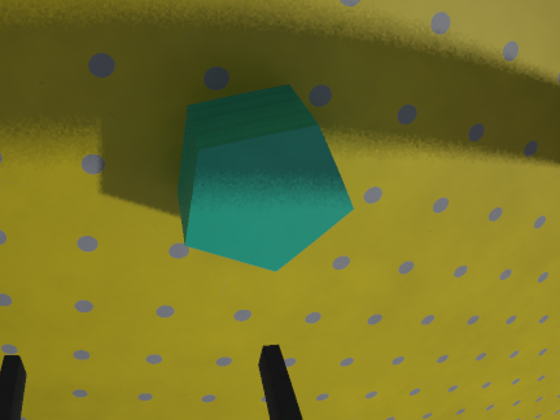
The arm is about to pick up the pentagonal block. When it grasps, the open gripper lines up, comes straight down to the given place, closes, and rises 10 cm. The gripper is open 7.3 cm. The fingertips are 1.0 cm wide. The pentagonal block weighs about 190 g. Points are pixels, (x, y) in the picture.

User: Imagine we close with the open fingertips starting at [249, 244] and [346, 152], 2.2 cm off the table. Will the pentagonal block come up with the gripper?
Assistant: Yes.
